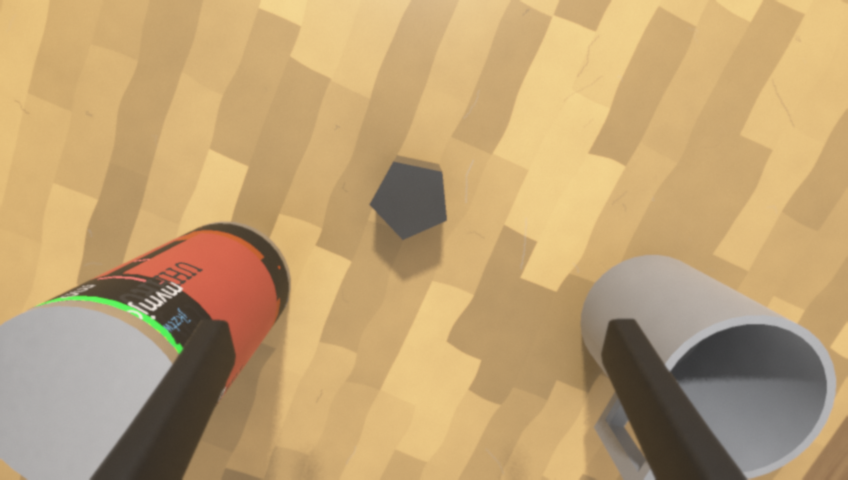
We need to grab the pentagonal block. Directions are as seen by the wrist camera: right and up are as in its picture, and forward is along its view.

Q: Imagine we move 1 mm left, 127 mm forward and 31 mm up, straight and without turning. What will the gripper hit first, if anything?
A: Nothing

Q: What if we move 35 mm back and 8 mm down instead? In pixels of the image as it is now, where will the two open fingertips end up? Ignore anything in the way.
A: (151, 429) and (680, 426)

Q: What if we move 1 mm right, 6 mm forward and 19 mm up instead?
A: (246, 257) and (601, 257)
